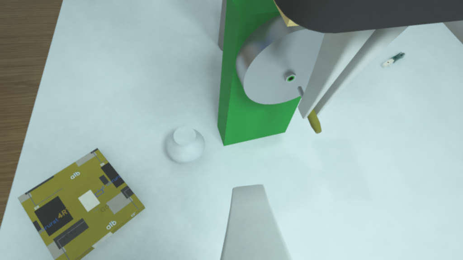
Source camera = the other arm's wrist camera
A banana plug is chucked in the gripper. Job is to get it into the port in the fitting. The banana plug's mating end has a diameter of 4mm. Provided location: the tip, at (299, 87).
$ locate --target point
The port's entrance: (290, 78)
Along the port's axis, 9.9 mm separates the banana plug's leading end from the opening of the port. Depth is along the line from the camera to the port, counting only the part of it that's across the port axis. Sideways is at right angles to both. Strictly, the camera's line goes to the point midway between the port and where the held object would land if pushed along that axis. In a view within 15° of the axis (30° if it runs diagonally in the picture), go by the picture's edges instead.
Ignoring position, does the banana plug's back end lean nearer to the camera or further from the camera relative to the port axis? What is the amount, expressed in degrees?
nearer, 4°
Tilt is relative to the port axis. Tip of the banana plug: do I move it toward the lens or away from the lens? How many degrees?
Toward the lens, 4°
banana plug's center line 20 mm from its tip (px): (306, 104)
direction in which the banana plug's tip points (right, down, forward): [-0.19, -0.82, 0.54]
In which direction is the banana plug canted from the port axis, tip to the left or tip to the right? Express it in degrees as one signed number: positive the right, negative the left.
5
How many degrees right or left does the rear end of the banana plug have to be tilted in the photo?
5° right.
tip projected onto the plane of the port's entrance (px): (294, 79)
